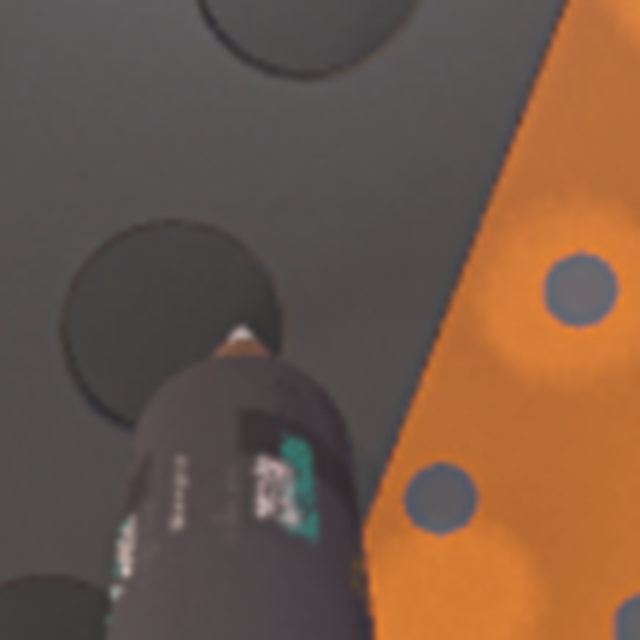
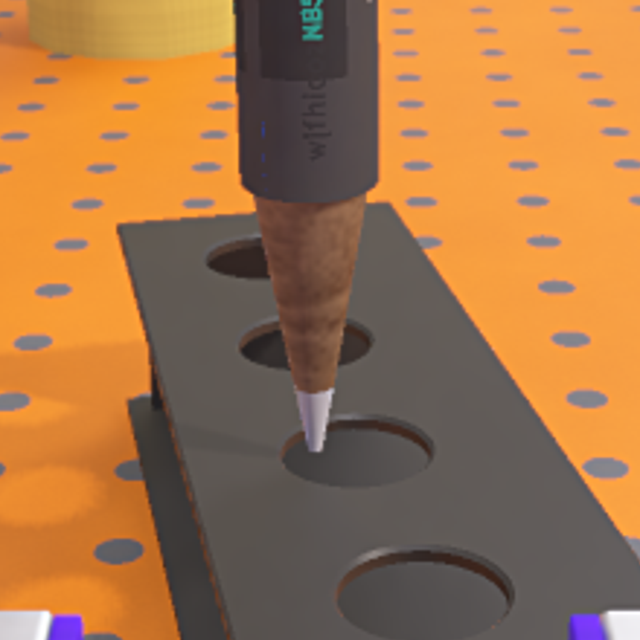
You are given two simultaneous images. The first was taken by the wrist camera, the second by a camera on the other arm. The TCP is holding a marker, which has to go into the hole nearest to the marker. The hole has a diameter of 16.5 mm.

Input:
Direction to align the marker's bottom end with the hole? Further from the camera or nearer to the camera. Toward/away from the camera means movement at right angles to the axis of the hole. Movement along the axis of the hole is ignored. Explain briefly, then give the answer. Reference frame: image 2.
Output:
Image 2: leading end at (315, 449), hole at (355, 449)
Image 1: leading end at (242, 338), hole at (174, 333)
Let g be the gap along the axis, d the offset away from image 2's camera, and s the offset to the right in image 2
s ≈ -4.4 mm
In image 2 it looks 0.0 mm out along the axis: 0.88 g + 0.47 d + 0.01 s = 0.0
In image 1 it looks -0.2 mm out along the axis: 0.25 g + 0.88 d - 0.4 s = -0.2
Solving: g = 1.5 mm, d = -2.6 mm
So: further
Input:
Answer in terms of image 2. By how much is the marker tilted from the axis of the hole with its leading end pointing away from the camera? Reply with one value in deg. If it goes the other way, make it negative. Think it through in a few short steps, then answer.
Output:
Leading end at (315, 449)
30 mm back along its center line: (309, 188)
If it were straight, that would be at (311, 188)
The difference has a component of 0.2 px nearer to the camera
At about 3.29 px/mm, that's 0.2 / 3.29 = 0.1 mm
Its tail end leans asin(0.1 / 30) = 0° that way
So: 0
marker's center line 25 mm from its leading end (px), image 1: (242, 434)
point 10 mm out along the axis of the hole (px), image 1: (170, 368)
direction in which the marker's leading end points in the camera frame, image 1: [0.00, -0.24, 0.97]
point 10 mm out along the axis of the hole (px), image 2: (354, 366)
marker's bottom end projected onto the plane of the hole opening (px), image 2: (315, 460)
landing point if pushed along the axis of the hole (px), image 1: (242, 334)
